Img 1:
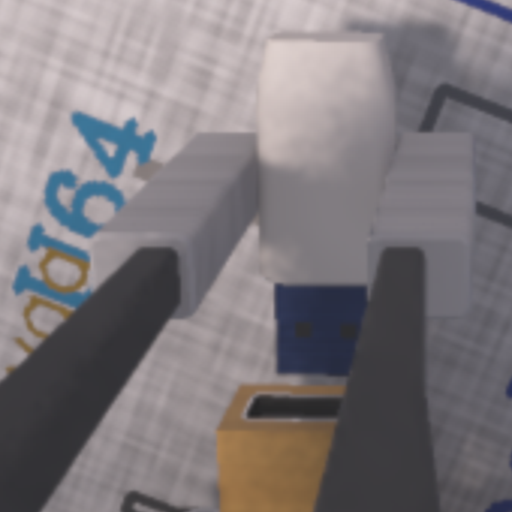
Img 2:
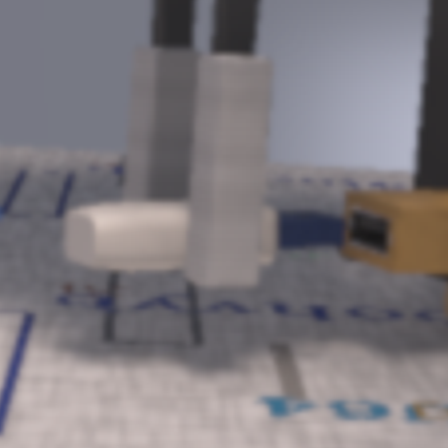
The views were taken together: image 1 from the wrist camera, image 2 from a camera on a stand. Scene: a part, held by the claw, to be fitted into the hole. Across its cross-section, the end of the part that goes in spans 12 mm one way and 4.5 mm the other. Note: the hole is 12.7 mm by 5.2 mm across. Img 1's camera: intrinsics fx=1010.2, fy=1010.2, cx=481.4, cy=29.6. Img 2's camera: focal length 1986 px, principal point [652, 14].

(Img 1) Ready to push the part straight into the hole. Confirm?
No. Twist the part 2° clockwise, as seen from its tail end. Move the part 3.4 mm left and 0.8 mm away from the camera. Then push it straight in.
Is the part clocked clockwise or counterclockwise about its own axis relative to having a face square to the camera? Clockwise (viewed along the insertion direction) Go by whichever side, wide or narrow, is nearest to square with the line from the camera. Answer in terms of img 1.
Clockwise
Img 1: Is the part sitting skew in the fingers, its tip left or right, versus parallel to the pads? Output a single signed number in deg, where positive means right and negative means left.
-1
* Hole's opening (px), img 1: [302, 407]
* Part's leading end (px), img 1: [329, 367]
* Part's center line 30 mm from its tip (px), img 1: [327, 120]
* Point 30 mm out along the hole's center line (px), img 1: [292, 167]
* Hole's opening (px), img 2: [369, 231]
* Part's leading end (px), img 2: [328, 227]
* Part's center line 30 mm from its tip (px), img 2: [144, 235]
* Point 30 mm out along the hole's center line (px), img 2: [189, 232]
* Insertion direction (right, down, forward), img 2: [0.80, 0.06, 0.60]
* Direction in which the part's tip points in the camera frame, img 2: [0.81, 0.02, 0.59]
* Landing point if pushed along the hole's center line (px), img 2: [358, 227]
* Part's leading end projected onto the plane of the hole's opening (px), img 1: [331, 408]
